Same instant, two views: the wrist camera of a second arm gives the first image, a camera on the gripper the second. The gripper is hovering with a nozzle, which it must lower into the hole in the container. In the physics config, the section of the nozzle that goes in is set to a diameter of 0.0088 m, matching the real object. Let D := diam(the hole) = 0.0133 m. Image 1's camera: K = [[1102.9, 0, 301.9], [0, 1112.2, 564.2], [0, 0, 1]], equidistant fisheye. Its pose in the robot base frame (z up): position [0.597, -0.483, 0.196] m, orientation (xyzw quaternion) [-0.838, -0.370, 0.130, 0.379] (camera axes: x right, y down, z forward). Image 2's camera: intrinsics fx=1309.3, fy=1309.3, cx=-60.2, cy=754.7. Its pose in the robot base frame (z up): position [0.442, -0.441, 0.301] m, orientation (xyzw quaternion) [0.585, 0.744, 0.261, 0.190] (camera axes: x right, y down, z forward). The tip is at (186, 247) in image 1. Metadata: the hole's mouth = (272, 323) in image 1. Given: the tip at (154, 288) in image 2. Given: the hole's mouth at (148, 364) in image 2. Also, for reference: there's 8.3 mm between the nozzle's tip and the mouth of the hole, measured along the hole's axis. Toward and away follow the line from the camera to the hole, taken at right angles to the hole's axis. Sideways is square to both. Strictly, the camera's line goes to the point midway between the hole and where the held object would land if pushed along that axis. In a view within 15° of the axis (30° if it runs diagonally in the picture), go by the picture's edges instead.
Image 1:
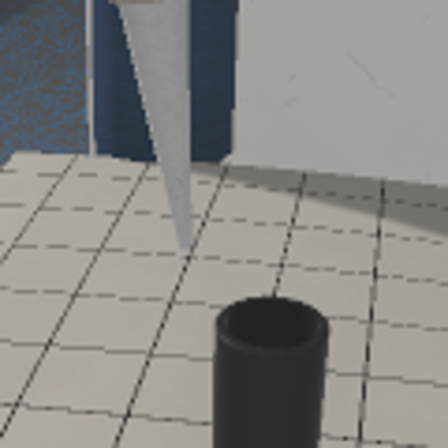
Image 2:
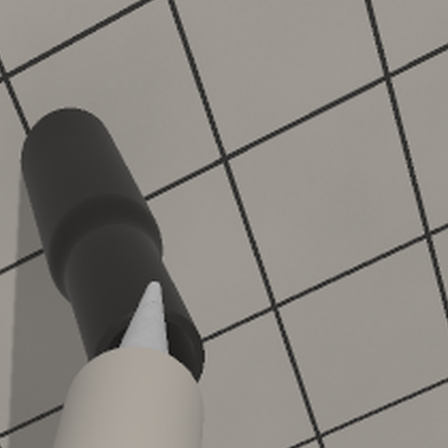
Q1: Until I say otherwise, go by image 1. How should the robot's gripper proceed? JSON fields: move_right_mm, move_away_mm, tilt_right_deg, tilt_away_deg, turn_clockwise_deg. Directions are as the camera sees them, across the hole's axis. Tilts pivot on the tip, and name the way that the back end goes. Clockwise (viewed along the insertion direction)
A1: {"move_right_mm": 12.3, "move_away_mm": -6.1, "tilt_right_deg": 6, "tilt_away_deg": 10, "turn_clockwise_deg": 0}
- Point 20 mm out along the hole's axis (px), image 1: (279, 190)
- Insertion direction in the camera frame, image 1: [-0.06, 0.73, 0.68]
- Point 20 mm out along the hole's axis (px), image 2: (171, 421)
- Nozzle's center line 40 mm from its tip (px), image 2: (133, 410)
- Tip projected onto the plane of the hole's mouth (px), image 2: (144, 268)
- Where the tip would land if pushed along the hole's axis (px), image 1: (185, 299)
